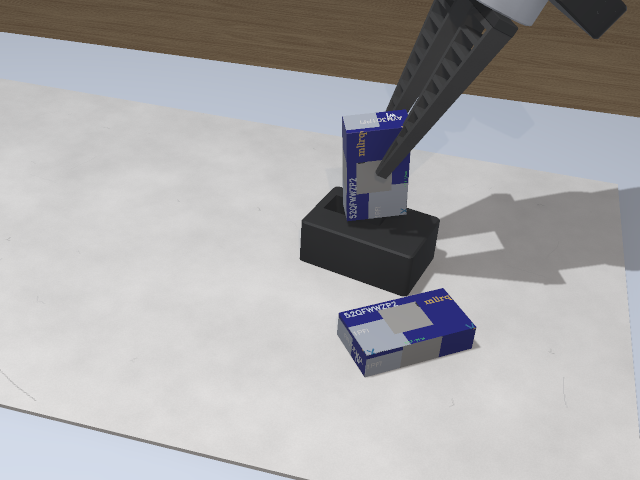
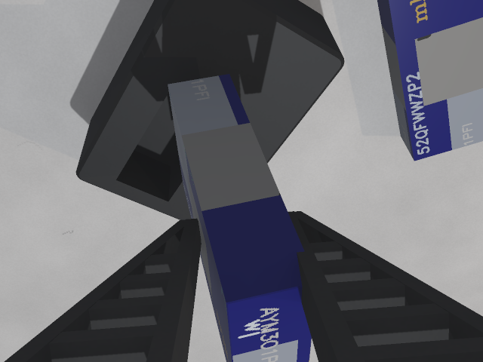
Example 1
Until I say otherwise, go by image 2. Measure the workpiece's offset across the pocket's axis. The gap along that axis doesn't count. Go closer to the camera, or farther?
Farther.
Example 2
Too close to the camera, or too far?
Too close.
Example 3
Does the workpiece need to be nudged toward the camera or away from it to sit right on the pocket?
Away from it
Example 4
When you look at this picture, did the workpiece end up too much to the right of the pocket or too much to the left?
right
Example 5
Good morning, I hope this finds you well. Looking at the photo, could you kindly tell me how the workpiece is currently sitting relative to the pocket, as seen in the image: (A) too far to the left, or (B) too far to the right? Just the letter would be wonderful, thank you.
B
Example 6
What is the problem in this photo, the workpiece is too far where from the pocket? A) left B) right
B
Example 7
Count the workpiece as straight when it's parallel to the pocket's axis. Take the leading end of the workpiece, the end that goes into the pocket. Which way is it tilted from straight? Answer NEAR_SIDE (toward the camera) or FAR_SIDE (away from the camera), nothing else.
NEAR_SIDE
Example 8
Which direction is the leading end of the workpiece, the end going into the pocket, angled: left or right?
left
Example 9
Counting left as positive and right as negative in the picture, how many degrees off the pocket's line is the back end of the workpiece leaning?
-10°
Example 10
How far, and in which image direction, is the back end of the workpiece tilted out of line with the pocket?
10° to the right
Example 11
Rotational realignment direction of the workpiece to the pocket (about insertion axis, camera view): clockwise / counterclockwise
clockwise
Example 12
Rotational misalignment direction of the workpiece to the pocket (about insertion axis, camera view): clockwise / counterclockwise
counterclockwise
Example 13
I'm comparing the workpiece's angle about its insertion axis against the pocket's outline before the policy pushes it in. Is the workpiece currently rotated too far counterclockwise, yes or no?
Yes.
